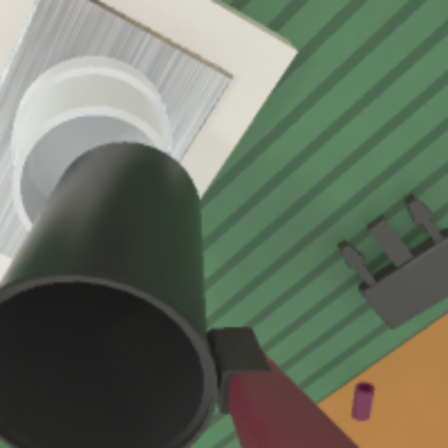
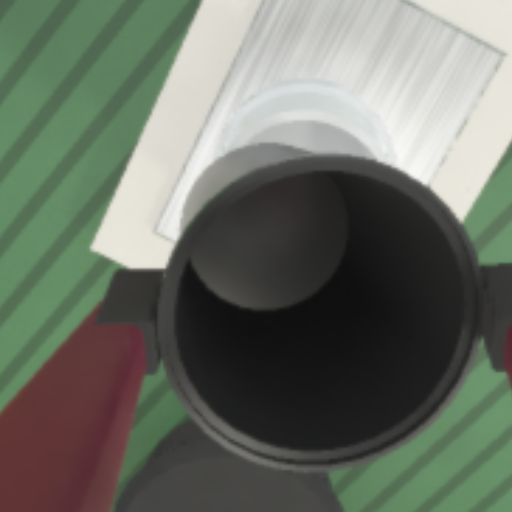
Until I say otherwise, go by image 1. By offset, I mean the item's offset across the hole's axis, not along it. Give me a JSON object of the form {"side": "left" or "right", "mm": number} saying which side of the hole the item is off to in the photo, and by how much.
{"side": "right", "mm": 8}

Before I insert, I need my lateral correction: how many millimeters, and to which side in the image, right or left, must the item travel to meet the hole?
8 mm, left

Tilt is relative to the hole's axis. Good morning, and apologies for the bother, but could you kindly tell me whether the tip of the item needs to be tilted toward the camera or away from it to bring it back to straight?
Away

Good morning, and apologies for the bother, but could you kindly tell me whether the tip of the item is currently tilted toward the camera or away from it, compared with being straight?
Toward

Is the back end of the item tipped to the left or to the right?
left

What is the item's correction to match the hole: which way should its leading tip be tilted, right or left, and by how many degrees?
Left, 10.3 degrees
